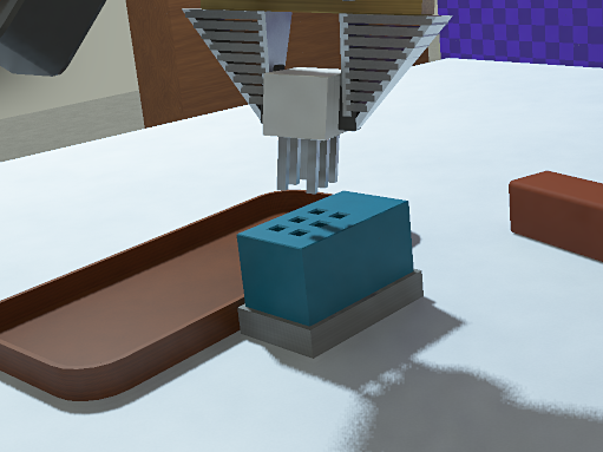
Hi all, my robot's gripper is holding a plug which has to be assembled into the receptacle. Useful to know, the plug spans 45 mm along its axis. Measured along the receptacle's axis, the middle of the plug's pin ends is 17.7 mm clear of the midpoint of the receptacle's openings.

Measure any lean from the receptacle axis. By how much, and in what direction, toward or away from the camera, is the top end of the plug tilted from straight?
4° away from the camera

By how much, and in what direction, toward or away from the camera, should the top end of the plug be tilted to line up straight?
4° toward the camera

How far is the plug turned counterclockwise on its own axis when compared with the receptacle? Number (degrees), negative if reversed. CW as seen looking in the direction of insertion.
23

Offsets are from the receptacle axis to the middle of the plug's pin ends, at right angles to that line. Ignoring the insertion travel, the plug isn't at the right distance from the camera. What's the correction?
Move it farther from the camera.

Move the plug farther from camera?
Yes

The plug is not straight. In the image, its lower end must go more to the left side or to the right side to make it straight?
right

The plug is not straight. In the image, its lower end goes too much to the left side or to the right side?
left

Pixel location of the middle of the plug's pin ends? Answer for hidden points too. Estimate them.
(307, 185)

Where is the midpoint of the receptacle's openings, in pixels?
(308, 221)

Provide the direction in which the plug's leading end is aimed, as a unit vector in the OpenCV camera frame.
[-0.02, 0.98, 0.20]

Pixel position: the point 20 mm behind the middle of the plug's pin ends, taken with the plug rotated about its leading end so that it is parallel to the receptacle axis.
(302, 136)
